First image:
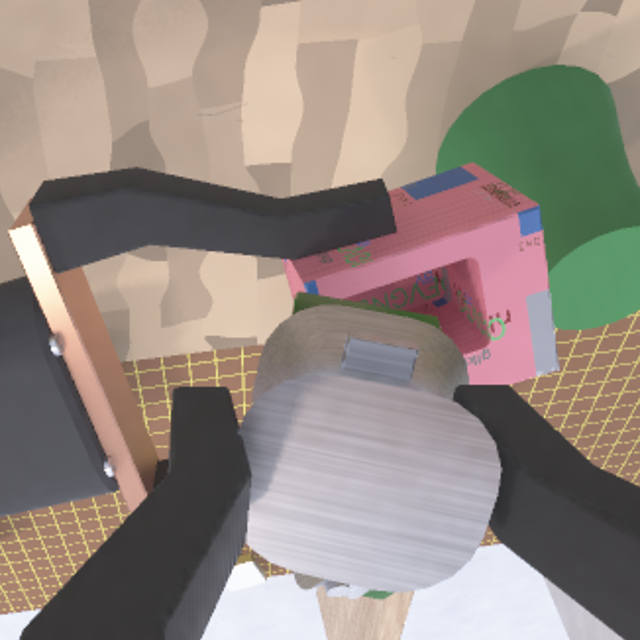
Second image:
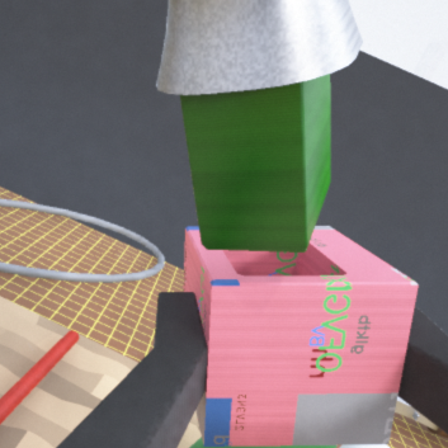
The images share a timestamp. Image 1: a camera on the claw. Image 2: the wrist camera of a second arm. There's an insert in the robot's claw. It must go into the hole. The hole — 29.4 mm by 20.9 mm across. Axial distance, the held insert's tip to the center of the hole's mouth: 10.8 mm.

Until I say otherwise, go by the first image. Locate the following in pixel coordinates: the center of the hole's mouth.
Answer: (413, 324)
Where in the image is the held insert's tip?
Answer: (356, 346)
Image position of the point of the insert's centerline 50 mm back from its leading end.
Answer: (357, 457)
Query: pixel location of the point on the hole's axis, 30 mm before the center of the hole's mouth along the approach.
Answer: (467, 394)
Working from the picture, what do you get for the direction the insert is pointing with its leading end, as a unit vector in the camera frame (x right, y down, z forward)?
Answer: [0.22, -0.37, 0.90]
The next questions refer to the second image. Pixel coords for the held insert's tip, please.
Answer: (269, 217)
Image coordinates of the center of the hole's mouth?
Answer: (274, 254)
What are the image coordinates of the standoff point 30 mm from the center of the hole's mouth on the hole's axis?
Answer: (288, 104)
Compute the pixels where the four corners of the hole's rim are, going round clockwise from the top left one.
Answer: (214, 238), (303, 237), (350, 275), (238, 276)
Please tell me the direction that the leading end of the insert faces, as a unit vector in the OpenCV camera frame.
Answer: [0.19, 0.82, 0.53]
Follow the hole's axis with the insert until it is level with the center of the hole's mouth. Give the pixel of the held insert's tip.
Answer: (265, 274)
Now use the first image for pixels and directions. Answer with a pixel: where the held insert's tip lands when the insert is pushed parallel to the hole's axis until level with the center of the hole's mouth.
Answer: (342, 323)
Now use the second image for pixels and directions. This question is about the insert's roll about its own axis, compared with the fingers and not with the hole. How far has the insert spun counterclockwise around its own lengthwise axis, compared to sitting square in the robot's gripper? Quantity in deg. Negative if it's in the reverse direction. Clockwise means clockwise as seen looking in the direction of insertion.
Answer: -7.0
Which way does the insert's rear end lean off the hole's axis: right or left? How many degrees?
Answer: left, 7.6 deg
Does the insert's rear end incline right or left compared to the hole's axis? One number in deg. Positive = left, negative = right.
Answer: 7.6
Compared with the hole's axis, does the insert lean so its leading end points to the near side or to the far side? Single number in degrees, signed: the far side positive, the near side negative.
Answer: 14.5
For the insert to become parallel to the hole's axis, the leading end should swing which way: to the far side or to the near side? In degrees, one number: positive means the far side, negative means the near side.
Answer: -14.5
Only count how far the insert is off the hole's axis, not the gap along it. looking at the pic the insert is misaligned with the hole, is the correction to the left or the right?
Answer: to the right
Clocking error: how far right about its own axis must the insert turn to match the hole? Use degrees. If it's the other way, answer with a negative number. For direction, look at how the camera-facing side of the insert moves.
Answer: 25.9
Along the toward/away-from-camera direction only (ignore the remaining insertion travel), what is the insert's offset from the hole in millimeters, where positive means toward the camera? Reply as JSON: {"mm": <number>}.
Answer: {"mm": 14}
